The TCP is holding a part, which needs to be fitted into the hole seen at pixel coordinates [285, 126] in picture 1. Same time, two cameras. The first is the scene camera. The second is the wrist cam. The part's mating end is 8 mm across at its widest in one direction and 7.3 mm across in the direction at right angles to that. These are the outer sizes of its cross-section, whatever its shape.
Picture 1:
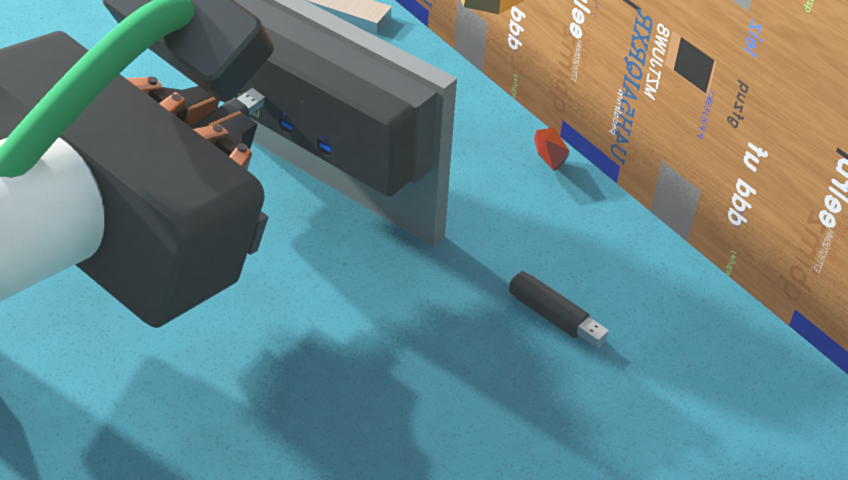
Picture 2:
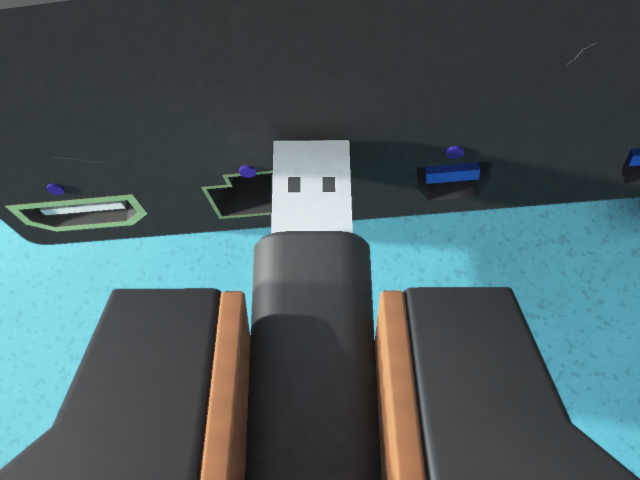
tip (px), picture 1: (258, 97)
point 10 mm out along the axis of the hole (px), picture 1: (271, 137)
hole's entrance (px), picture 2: (453, 182)
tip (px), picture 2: (311, 158)
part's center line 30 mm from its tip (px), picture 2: (313, 435)
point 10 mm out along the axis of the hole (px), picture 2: (462, 256)
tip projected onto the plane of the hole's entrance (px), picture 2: (311, 148)
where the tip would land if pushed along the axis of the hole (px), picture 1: (260, 96)
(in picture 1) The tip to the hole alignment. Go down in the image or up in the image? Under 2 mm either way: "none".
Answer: down
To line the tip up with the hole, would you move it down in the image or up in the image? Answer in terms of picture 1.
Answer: down
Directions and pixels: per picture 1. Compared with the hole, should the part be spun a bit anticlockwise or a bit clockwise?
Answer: anticlockwise
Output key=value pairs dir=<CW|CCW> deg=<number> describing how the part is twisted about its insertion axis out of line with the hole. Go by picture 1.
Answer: dir=CW deg=9
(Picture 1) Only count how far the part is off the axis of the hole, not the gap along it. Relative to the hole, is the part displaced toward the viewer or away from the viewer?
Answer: Away from the viewer
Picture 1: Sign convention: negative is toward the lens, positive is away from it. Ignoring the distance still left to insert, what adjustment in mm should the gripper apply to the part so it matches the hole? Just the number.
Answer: -2.9
